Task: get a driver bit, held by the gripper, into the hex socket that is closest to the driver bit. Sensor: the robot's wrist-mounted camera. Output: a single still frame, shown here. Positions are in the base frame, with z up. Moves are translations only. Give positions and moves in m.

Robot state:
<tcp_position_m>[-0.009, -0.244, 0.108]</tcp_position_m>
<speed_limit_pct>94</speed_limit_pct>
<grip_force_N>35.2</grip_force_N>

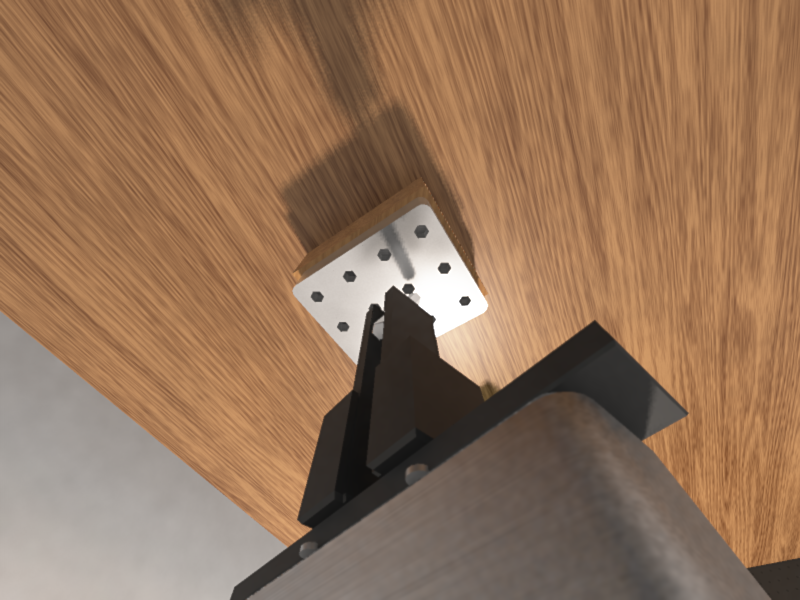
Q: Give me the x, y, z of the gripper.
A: [-0.009, -0.244, 0.108]

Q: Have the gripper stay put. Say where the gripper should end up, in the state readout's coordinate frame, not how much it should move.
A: [-0.009, -0.244, 0.108]
